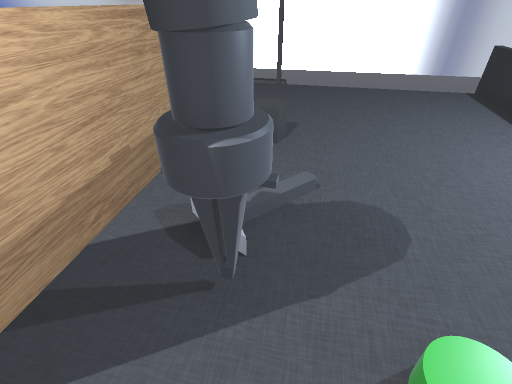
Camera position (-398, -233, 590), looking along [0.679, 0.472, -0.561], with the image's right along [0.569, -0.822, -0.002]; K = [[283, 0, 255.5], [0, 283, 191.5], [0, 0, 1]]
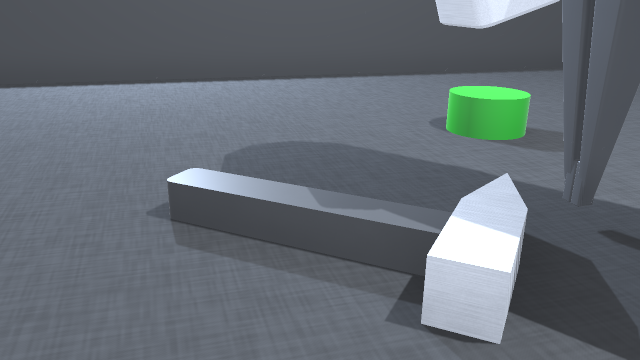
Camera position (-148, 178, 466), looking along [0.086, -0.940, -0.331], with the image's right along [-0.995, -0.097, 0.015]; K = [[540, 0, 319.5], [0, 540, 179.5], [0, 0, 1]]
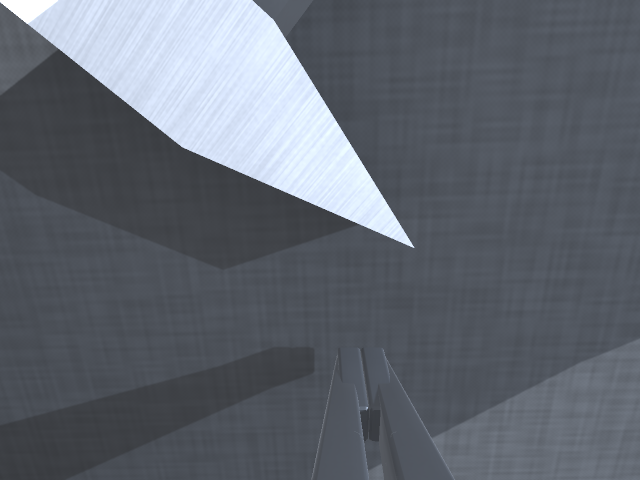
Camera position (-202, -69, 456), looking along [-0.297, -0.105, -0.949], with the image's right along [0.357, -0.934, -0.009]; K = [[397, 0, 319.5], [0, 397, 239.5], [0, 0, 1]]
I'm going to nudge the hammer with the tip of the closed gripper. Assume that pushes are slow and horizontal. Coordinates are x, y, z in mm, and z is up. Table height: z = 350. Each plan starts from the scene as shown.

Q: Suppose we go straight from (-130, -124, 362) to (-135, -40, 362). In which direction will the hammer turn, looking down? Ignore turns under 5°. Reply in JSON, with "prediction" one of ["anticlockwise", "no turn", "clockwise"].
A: {"prediction": "anticlockwise"}

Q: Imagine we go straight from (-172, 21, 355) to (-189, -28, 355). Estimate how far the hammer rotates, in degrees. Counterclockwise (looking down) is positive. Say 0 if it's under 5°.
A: 0

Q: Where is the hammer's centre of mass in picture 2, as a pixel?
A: (466, 245)

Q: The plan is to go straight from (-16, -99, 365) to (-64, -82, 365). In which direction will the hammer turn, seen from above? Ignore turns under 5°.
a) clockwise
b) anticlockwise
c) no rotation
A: c

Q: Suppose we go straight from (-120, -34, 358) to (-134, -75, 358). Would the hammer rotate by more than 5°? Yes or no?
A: Yes

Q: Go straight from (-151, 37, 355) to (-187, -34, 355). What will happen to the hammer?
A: It slides along with almost no turn.

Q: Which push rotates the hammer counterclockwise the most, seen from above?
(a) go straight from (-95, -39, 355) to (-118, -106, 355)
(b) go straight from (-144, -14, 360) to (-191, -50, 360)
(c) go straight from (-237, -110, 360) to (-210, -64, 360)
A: (c)
